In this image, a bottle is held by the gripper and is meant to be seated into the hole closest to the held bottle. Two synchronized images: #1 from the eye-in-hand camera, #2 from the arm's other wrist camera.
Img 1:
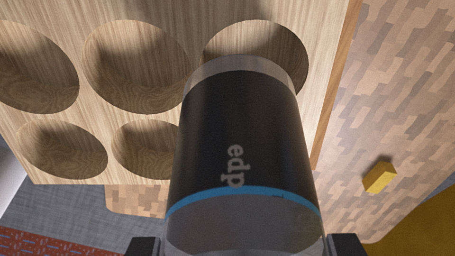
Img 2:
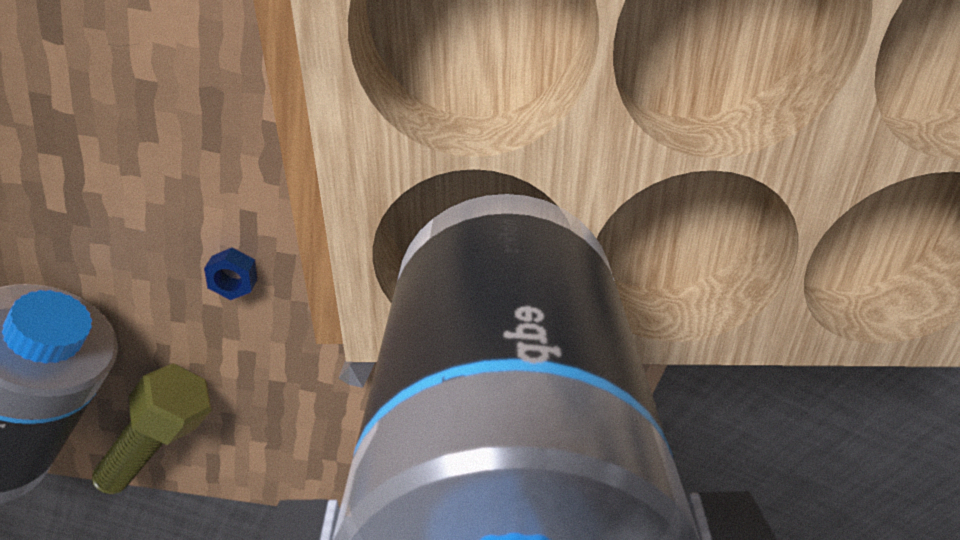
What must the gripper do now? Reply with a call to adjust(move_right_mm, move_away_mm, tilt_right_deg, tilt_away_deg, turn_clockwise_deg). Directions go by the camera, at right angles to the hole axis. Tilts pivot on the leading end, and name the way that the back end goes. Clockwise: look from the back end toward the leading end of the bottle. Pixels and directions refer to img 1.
adjust(9.1, -3.0, 0, -6, 0)
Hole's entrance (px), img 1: [253, 72]
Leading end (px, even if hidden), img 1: [238, 98]
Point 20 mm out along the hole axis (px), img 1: [255, 93]
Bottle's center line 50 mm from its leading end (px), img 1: [240, 175]
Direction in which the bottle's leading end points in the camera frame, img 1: [0.01, -0.74, 0.67]
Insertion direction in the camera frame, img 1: [0.01, -0.67, 0.74]
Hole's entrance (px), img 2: [474, 262]
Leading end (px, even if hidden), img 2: [504, 289]
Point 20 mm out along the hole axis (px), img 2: [473, 301]
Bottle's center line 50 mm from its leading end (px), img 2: [508, 406]
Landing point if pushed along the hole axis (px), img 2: [503, 252]
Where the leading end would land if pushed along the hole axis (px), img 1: [238, 78]
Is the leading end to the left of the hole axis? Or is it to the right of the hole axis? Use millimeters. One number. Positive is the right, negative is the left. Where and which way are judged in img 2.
+8.8
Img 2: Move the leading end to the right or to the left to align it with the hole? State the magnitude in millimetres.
Left, 8.8 mm
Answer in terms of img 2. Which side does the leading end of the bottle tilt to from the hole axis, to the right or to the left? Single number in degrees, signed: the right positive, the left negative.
0
